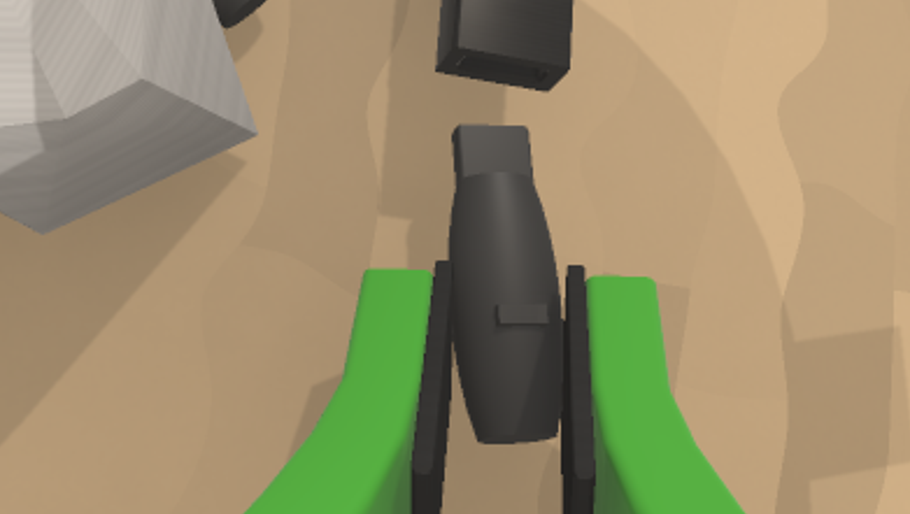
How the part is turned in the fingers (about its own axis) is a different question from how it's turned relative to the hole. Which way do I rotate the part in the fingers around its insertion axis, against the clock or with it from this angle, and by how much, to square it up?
Against the clock, 18°
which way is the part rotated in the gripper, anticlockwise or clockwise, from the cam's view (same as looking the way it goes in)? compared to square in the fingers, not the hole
clockwise
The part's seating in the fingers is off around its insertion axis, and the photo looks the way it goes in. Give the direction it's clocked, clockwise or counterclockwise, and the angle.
clockwise, 18°
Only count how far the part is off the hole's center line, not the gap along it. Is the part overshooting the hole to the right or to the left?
left
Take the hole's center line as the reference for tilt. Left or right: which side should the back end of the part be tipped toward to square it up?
Left
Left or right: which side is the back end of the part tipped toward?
Right
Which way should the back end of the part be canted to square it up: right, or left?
It should be canted left.
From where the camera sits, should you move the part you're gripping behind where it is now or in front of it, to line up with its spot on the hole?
In front
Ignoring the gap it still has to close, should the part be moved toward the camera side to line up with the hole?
Yes
